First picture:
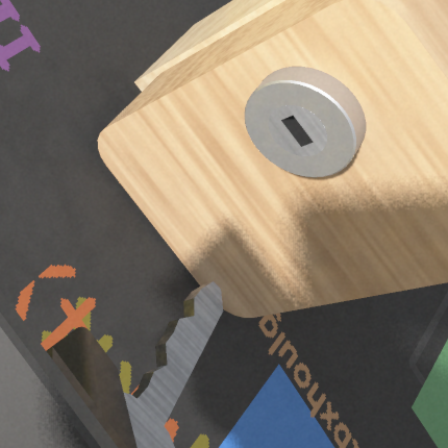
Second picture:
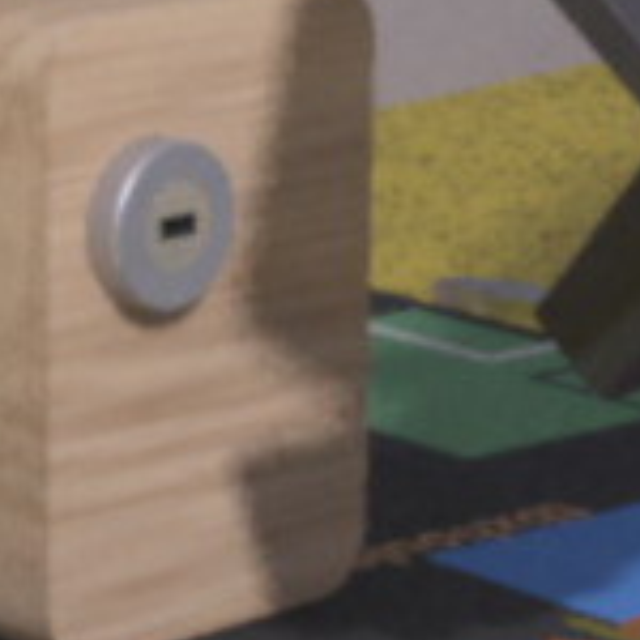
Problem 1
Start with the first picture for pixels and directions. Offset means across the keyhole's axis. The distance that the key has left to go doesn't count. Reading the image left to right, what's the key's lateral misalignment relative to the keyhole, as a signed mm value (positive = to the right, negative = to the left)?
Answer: +3.9 mm
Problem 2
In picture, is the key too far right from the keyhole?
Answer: Yes
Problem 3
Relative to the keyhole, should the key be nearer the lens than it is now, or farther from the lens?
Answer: Nearer
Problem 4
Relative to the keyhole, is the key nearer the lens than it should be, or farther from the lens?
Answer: Farther
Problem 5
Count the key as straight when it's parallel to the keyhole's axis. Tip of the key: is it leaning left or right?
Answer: Left.
